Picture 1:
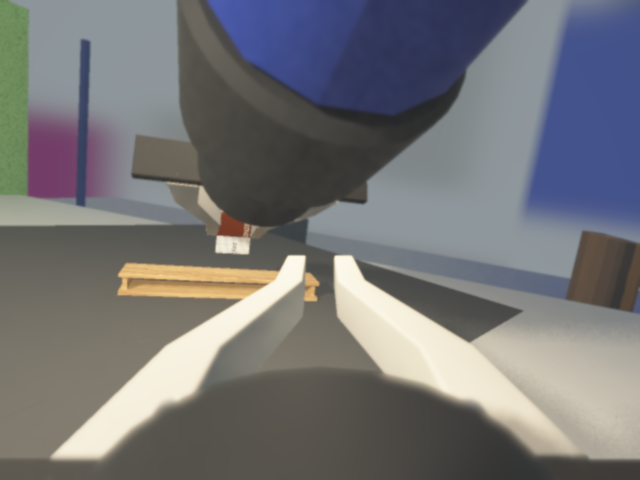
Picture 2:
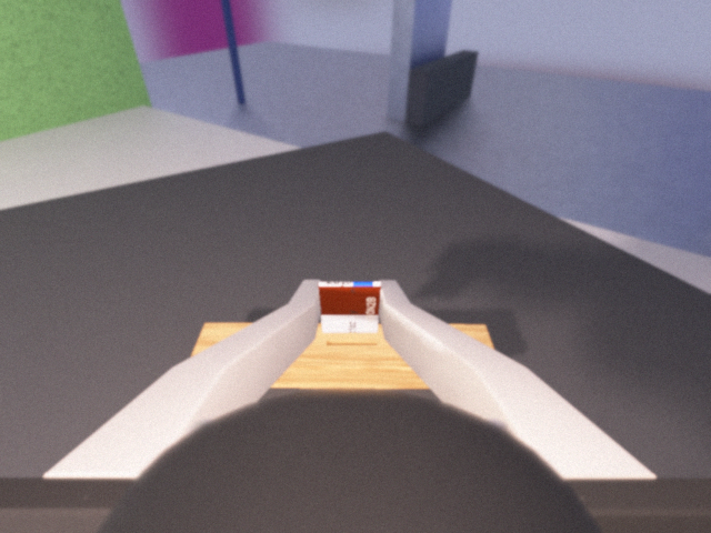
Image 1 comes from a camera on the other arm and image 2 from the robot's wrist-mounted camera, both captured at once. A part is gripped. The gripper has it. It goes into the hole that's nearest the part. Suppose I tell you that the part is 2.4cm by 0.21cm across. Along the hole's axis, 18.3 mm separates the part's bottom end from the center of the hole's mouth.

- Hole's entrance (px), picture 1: [230, 273]
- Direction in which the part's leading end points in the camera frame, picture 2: [0.00, 0.69, 0.73]
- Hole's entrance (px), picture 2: [352, 342]
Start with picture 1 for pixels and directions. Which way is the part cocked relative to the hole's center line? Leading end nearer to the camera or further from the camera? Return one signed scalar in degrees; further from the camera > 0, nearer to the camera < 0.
9
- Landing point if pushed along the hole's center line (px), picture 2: [349, 357]
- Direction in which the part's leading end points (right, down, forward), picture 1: [-0.17, 0.93, 0.32]
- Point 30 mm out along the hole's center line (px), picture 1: [233, 235]
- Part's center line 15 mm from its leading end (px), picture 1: [234, 234]
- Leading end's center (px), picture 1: [232, 252]
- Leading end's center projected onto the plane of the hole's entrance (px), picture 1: [229, 276]
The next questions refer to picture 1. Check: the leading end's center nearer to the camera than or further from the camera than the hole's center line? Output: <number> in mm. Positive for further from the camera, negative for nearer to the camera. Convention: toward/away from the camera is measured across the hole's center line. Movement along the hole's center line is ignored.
-9.0
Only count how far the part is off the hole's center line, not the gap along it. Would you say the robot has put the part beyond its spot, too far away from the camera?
No
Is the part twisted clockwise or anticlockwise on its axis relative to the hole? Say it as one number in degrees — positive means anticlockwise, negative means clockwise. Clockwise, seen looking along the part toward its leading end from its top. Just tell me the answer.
0
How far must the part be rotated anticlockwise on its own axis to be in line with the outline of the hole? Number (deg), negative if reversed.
0
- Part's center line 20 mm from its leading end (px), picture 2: [349, 303]
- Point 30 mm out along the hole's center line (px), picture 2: [352, 297]
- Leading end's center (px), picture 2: [349, 330]
